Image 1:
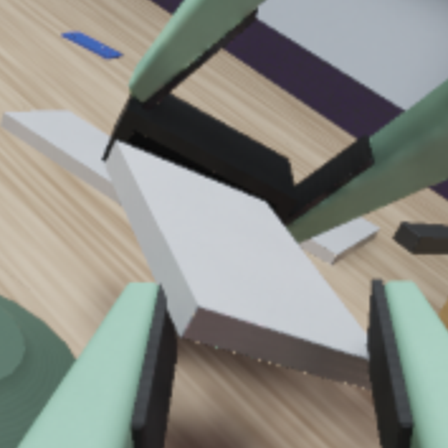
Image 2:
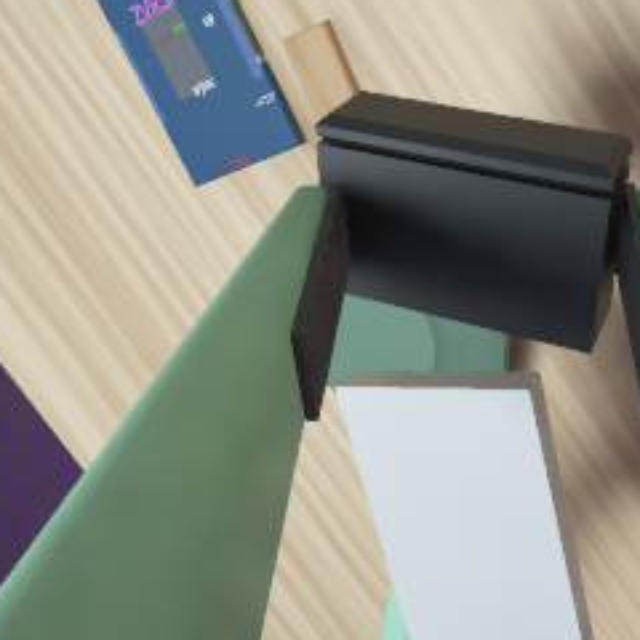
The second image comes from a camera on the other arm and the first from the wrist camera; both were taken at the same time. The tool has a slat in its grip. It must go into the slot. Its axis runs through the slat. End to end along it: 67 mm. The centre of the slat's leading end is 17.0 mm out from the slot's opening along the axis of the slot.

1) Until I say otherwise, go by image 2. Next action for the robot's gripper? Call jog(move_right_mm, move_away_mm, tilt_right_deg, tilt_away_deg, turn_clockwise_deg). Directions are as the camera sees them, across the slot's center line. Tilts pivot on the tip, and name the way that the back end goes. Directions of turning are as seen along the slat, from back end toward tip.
jog(5.8, 1.9, -13, 11, 0)

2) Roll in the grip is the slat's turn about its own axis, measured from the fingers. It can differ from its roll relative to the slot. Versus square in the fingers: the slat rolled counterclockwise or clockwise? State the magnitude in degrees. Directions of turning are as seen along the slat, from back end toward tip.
clockwise, 31°
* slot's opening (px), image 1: (201, 180)
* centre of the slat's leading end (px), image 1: (188, 184)
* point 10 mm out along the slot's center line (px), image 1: (200, 196)
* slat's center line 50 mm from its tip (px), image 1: (258, 297)
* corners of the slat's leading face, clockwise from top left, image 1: (116, 140), (265, 202), (253, 223), (104, 165)
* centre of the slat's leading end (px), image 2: (433, 379)
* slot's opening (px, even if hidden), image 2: (467, 297)
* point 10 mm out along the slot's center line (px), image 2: (466, 343)
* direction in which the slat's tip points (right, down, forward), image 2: [-0.20, -0.92, -0.33]
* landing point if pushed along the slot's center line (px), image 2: (434, 303)
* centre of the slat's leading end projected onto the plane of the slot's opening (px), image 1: (191, 159)
